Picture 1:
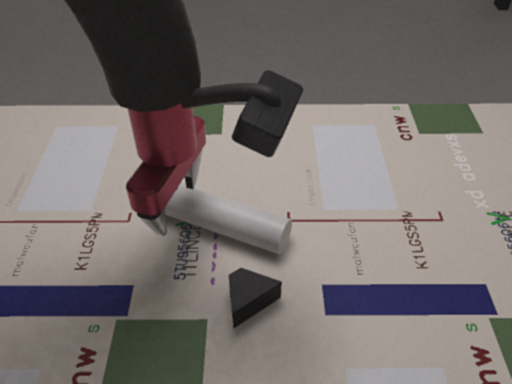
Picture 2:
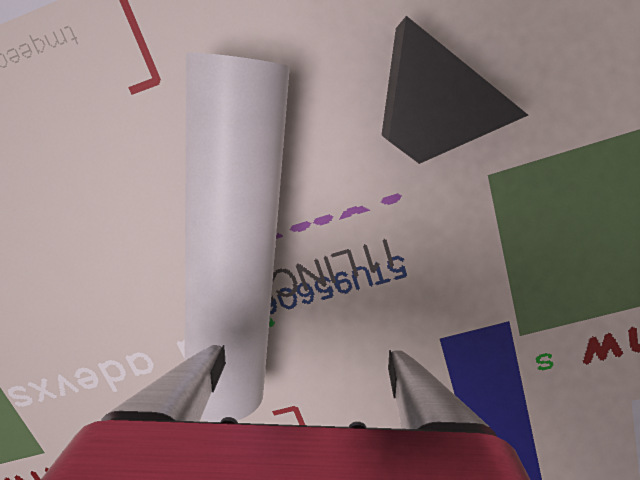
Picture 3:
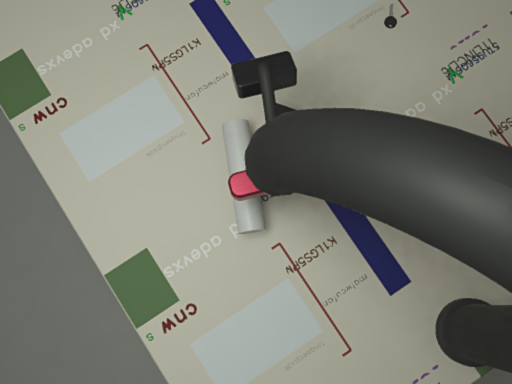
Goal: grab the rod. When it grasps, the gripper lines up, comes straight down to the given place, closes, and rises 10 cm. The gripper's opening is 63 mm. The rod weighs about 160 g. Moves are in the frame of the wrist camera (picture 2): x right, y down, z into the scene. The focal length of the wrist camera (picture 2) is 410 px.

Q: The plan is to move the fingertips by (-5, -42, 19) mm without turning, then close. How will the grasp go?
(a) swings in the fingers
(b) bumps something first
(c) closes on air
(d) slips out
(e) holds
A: b

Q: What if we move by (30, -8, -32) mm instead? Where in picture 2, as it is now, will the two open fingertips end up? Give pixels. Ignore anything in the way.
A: (298, 356) and (504, 362)

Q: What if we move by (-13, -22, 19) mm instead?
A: (205, 292) and (350, 296)
